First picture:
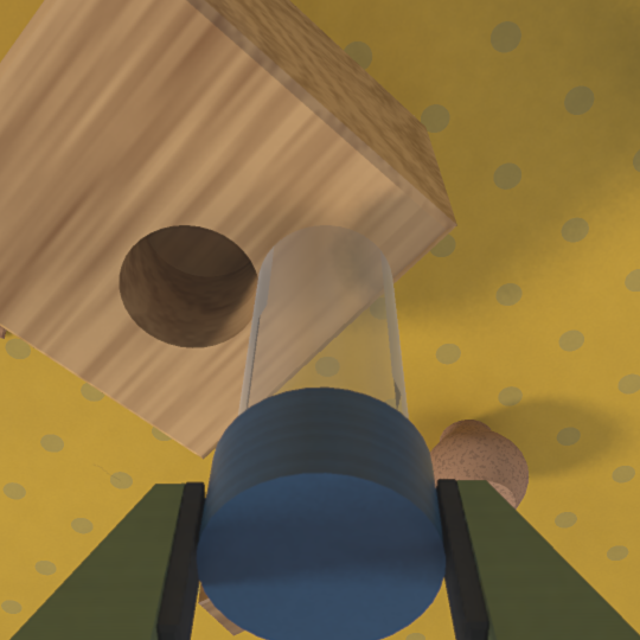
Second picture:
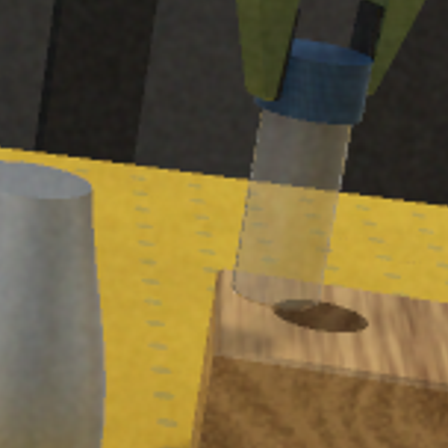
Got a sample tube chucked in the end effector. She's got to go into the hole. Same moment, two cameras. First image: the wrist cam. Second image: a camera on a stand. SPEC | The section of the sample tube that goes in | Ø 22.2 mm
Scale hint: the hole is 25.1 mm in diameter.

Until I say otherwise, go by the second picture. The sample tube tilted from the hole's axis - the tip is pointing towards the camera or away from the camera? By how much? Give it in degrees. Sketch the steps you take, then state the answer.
If it were straight, the sample tube would be seen about 73° from end-on
It's seen about 74° from end-on
Its tail end leans 74 - 73 = 1° away from the camera, so its tip points towards the camera
Answer: 1° towards
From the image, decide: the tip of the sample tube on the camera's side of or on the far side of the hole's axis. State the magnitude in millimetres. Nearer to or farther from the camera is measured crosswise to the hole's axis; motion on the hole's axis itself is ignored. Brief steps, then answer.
The second picture: tip at [274, 296], hole at [319, 315]
The first picture: tip at [325, 283], hole at [189, 289]
Let g be the gap along the axis, d the offset away from the second picture's camera, and s the offset to the right in the second picture
s ≈ -12.1 mm
In the second picture it looks 2.7 mm out along the axis: 0.96 g + 0.3 d = 2.7
In the first picture it looks -6.0 mm out along the axis: 0.5 g + 0.74 d - 0.44 s = -6.0
Solving: g = 9.6 mm, d = -21.8 mm
Answer: 21.8 mm to the camera's side
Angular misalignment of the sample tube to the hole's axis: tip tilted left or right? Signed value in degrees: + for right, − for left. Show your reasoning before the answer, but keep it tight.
Tip at [274, 296]
50 mm back along its center line: [309, 101]
If it were straight, that would be at [306, 101]
The difference has a component of 3.1 px right
At about 4.11 px/mm, that's 3.1 / 4.11 = 0.8 mm
Its tail end leans asin(0.8 / 50) = 1° that way, so its tip points left
Answer: -1
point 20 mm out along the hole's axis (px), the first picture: [175, 350]
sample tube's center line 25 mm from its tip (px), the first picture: [323, 369]
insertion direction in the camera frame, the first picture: [0.00, -0.54, 0.84]
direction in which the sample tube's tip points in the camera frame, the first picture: [0.03, -0.54, 0.84]
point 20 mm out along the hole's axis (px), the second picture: [332, 241]
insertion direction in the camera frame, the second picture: [-0.14, 0.96, 0.25]
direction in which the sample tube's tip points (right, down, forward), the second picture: [-0.15, 0.96, 0.24]
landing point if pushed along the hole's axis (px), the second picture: [268, 333]
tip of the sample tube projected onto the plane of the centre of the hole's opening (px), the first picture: [324, 256]
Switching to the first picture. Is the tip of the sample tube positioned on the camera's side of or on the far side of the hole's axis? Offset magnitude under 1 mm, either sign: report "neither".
camera's side
